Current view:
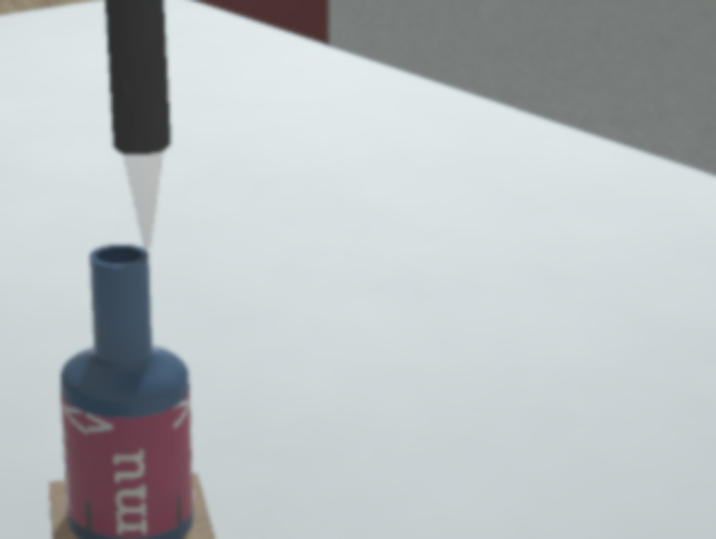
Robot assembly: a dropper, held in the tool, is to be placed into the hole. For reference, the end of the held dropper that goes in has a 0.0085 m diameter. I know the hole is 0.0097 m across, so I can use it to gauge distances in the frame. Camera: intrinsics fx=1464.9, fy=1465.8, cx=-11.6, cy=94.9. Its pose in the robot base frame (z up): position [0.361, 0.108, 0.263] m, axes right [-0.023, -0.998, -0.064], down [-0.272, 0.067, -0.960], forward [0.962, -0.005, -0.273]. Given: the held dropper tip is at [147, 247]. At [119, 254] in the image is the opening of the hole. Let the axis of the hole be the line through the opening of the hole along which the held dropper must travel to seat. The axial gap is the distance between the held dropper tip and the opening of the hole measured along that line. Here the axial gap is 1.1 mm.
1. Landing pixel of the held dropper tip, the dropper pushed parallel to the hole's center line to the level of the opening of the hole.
[147, 252]
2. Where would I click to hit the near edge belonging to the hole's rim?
[119, 264]
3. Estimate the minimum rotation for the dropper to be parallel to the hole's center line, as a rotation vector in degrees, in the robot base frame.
[0, -6, 0]
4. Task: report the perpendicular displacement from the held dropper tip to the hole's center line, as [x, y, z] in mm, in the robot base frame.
[-0.4, 5.9, 0.0]
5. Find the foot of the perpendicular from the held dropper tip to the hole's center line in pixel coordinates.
[119, 249]
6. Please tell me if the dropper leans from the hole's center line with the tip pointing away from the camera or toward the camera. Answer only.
Toward
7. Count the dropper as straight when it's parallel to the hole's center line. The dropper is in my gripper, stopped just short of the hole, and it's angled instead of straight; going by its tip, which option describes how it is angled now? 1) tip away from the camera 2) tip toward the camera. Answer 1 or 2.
2
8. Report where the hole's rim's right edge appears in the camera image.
[142, 254]
